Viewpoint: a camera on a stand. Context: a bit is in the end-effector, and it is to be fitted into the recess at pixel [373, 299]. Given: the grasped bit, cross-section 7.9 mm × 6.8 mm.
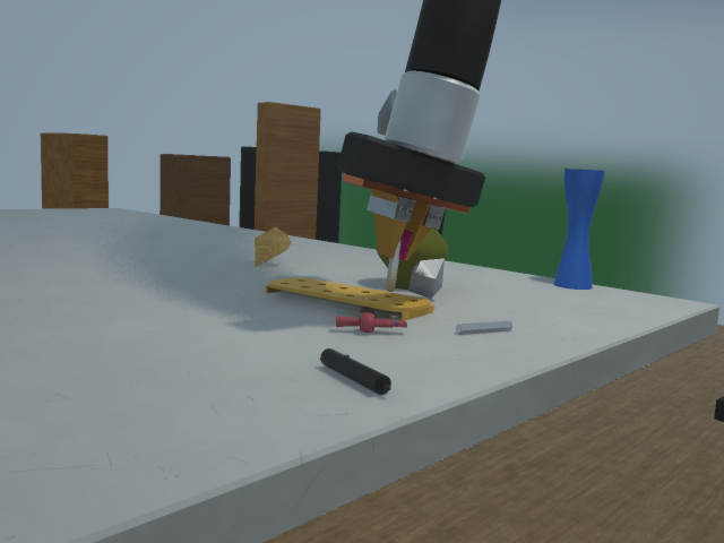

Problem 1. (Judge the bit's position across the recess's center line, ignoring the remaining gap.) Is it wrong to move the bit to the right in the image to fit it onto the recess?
Yes
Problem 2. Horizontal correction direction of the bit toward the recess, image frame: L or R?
L
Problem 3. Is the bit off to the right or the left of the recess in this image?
The right
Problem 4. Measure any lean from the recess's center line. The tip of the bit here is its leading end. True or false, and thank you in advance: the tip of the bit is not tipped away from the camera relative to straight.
False
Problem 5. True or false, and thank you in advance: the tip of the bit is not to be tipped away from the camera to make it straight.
True
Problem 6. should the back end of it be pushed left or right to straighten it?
left
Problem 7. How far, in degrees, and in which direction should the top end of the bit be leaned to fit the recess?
4° to the left
